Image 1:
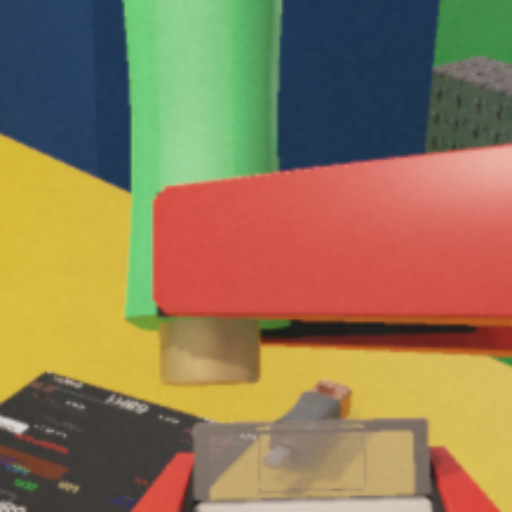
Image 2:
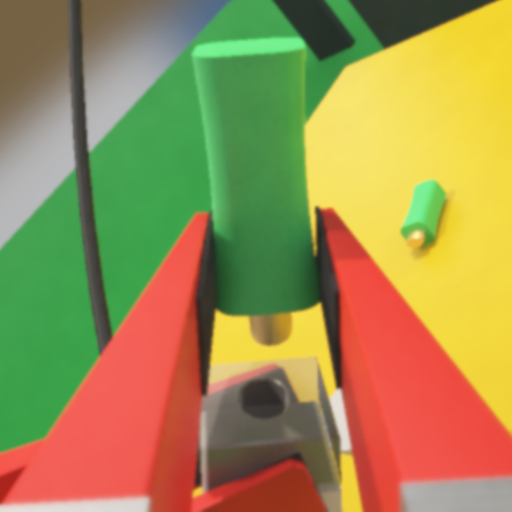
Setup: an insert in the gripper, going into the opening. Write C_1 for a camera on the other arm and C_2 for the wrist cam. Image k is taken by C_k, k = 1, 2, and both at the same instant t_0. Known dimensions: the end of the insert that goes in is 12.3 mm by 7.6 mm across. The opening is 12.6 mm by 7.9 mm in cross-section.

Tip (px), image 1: x=210, y=383
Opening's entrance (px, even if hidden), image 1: x=310, y=427
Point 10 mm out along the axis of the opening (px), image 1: x=308, y=343
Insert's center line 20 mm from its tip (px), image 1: x=207, y=220
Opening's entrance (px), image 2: x=263, y=397
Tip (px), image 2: x=271, y=330
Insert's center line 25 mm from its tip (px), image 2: x=260, y=195
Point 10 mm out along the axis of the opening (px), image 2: x=261, y=340
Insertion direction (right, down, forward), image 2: [0.03, 0.98, 0.21]
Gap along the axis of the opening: 5.8 mm
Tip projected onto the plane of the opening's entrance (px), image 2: x=272, y=361
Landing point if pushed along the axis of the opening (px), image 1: x=211, y=431
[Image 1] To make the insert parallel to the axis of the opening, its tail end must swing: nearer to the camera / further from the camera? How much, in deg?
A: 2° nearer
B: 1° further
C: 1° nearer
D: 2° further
D
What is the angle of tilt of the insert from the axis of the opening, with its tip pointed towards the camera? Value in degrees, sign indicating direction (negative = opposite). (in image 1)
-2
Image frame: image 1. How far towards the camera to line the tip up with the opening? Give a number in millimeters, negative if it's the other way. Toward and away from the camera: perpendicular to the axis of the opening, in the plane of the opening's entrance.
3.0
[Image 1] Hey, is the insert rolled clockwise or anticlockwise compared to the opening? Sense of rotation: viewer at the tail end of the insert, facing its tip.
Clockwise
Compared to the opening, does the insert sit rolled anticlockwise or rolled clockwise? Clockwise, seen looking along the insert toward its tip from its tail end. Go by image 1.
Clockwise
